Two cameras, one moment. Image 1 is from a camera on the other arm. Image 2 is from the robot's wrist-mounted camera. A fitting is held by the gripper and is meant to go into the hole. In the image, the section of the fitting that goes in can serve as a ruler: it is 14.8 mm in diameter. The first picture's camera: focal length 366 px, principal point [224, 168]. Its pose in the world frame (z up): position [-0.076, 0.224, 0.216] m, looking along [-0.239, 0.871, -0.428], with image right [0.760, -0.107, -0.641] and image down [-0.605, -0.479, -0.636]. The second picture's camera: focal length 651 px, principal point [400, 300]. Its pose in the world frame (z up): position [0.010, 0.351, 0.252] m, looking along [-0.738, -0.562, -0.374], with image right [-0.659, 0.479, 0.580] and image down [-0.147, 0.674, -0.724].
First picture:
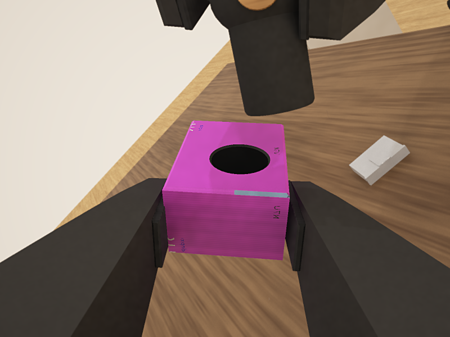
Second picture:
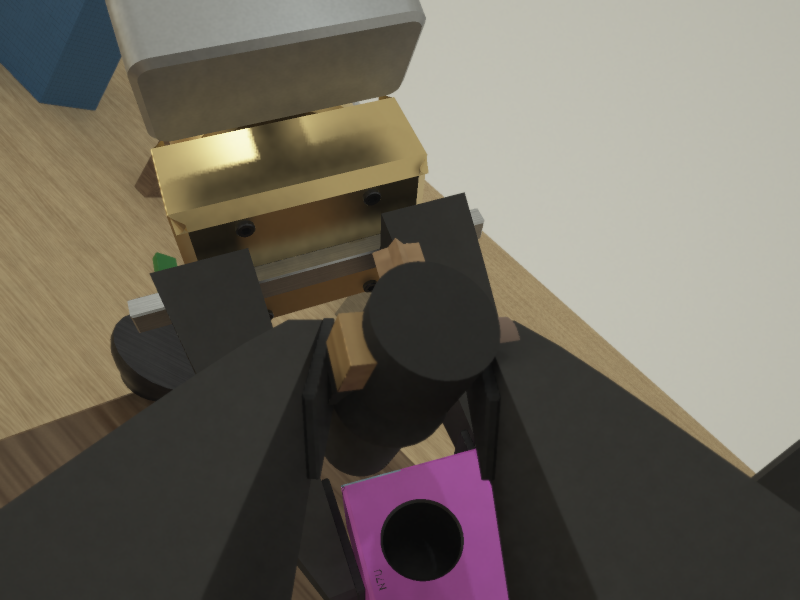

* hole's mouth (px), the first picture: [239, 158]
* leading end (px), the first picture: [279, 107]
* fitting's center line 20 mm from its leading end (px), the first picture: [262, 7]
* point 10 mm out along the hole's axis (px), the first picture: [240, 124]
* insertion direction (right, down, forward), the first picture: [0.00, 0.85, 0.52]
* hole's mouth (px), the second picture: [422, 538]
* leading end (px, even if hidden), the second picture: [357, 438]
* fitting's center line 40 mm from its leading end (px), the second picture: [427, 332]
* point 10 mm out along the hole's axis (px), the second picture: [423, 516]
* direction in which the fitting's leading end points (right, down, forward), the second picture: [-0.29, 0.54, 0.79]
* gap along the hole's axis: 20.4 mm
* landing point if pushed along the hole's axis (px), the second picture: [361, 489]
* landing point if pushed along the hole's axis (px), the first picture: [273, 187]

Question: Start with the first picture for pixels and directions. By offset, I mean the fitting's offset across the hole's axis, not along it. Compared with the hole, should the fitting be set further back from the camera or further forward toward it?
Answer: Further back

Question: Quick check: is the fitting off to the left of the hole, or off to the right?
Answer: It's off to the right.

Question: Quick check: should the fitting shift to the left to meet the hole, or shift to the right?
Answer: It should shift to the left.

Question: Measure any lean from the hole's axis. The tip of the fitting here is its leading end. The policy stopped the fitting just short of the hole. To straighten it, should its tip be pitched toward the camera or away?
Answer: Its tip should be pitched away from the camera.

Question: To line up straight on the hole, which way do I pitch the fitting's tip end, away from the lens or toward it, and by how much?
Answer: Away from the lens, 13°

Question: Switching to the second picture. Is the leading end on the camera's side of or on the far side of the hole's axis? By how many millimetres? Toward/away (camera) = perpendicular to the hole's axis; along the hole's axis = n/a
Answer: far side, 10.7 mm

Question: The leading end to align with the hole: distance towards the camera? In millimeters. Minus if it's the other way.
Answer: 10.7
